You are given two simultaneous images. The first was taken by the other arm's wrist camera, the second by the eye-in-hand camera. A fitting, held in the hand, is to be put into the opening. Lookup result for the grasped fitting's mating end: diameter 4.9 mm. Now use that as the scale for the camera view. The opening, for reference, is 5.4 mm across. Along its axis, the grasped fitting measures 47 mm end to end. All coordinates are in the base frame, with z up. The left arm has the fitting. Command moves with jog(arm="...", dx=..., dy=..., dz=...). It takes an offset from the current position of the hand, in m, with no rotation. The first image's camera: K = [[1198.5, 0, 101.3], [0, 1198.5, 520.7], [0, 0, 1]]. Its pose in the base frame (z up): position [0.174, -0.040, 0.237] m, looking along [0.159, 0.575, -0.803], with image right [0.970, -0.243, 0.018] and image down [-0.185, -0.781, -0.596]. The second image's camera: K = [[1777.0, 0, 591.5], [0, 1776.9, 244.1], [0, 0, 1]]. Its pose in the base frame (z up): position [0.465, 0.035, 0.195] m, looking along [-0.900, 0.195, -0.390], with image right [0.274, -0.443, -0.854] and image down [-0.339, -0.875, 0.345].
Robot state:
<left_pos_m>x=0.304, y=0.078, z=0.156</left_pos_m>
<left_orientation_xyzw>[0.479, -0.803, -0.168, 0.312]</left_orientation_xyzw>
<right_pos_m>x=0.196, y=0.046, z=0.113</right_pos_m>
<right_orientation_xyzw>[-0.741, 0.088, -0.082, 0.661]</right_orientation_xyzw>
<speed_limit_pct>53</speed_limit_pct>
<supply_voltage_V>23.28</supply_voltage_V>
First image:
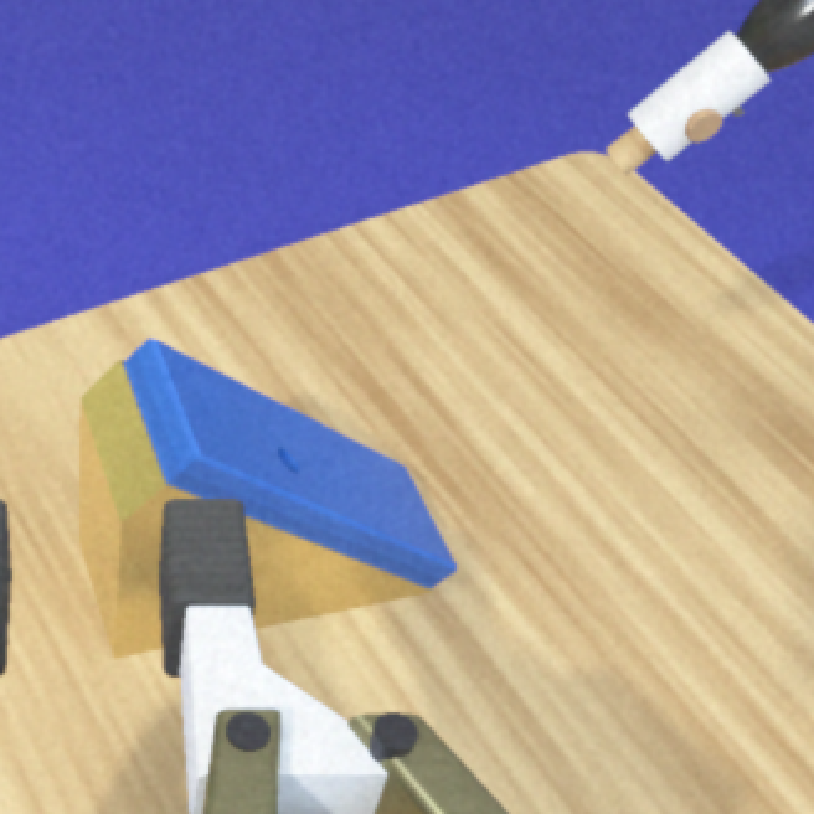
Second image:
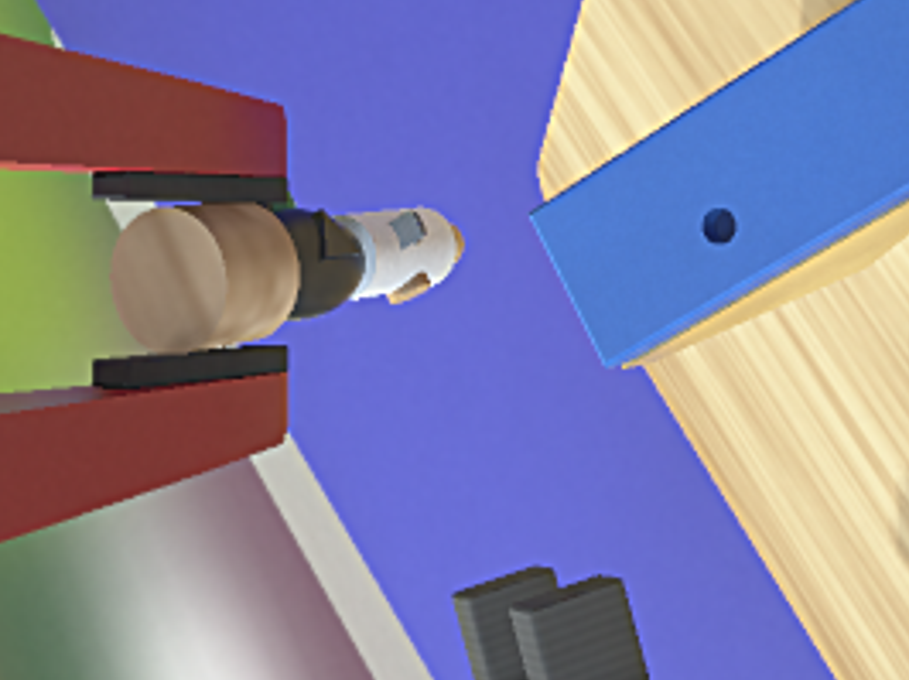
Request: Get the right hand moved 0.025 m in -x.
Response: jog(arm="right", dx=-0.025, dy=0.000, dz=0.000)
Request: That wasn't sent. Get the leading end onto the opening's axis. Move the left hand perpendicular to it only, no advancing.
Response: jog(arm="left", dx=0.002, dy=-0.002, dz=-0.002)
